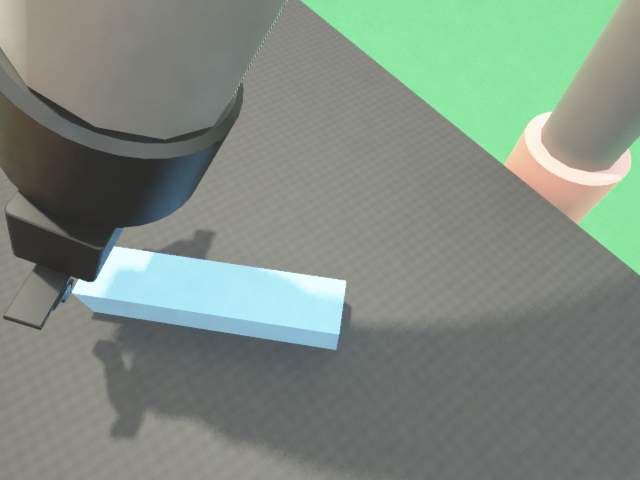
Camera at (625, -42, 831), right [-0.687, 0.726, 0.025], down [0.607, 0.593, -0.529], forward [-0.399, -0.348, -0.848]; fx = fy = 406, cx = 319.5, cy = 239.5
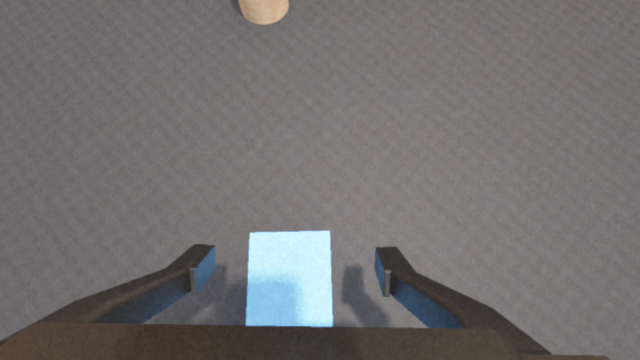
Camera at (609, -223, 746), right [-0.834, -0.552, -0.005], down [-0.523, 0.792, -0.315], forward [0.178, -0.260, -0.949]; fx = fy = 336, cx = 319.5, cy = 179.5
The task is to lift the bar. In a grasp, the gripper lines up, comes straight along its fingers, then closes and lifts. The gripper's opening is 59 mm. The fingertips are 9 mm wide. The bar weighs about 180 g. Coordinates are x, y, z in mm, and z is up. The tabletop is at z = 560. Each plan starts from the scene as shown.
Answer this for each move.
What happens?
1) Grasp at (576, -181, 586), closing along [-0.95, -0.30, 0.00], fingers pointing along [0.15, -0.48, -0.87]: A finger hits the bar on the way in.
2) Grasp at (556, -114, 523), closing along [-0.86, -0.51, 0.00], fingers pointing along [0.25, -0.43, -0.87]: A finger hits the table on the way in.
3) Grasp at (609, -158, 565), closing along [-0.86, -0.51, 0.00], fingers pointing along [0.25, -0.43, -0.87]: A finger hits the bar on the way in.
